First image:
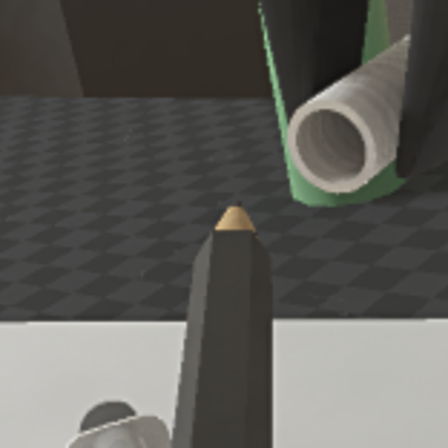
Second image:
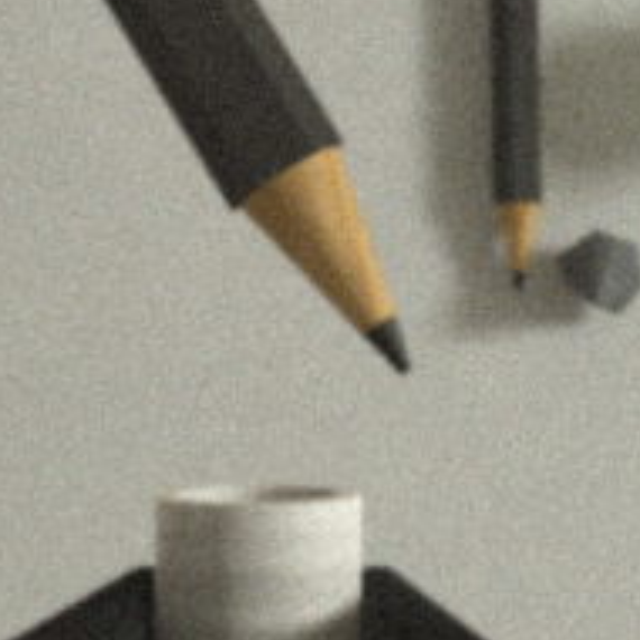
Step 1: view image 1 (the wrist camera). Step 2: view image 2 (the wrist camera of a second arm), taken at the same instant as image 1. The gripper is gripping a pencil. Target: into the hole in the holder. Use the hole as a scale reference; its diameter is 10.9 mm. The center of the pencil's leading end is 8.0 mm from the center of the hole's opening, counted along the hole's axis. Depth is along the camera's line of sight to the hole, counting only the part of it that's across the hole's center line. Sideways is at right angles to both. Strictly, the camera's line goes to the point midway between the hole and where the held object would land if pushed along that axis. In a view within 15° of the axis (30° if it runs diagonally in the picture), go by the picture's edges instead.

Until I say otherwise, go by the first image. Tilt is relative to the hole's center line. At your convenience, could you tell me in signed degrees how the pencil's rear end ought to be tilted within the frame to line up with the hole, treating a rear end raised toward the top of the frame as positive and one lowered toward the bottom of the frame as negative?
+19°
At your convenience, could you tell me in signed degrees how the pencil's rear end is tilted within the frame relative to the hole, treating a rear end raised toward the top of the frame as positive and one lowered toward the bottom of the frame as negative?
-19°
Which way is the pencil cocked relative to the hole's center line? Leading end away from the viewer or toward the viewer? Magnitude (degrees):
Away, 25°
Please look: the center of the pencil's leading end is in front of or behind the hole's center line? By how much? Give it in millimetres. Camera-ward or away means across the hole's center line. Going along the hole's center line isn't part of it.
Behind, 12.8 mm
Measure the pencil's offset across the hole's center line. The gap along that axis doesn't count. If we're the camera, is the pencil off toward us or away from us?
away from us
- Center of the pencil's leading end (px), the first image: (236, 202)
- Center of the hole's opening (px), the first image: (330, 147)
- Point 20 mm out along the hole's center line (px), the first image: (253, 204)
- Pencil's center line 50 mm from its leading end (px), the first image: (223, 416)
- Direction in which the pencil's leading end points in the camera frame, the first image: [0.04, -0.47, 0.88]
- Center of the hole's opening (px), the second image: (258, 493)
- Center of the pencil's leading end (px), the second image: (407, 372)
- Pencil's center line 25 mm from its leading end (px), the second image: (230, 83)
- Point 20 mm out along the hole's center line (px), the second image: (257, 197)
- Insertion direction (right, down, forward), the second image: [0.00, 1.00, -0.07]
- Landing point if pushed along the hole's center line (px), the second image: (408, 482)
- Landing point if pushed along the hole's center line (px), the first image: (266, 181)
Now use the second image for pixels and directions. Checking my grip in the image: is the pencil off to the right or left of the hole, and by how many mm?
Right, 10.4 mm
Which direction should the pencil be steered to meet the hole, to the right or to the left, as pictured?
It should be steered to the left.
